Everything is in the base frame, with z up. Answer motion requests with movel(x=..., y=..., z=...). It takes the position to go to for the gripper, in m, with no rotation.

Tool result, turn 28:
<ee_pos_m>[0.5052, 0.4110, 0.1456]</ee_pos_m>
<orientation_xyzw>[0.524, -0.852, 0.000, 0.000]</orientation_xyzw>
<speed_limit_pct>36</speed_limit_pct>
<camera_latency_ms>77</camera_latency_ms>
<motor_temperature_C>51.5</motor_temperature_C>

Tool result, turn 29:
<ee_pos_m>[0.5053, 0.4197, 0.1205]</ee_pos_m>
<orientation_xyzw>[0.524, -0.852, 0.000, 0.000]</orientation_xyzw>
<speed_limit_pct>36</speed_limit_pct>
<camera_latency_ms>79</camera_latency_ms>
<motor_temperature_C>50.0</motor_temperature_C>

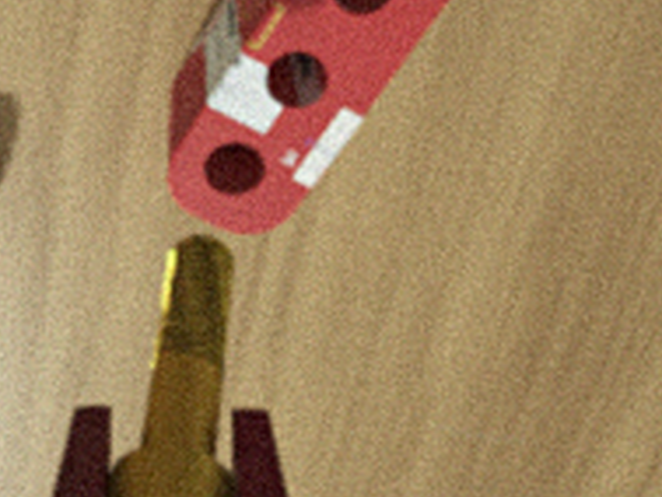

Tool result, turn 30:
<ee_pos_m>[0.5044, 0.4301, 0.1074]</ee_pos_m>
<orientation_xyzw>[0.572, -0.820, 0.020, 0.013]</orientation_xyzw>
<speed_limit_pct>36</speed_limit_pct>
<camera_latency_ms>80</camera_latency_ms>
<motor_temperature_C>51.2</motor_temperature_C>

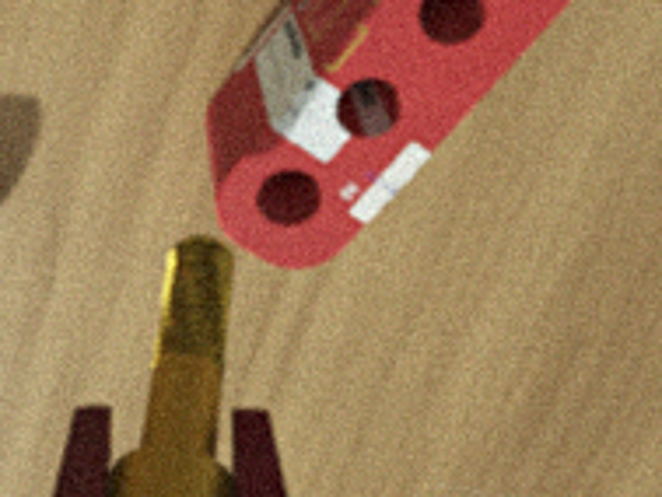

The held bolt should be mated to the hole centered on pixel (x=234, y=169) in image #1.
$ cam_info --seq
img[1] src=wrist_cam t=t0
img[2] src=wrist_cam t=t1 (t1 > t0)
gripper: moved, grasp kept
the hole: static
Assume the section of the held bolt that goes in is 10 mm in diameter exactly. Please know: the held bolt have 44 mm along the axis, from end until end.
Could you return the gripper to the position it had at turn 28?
movel(x=0.5052, y=0.4110, z=0.1456)
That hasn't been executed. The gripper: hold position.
movel(x=0.5044, y=0.4301, z=0.1074)
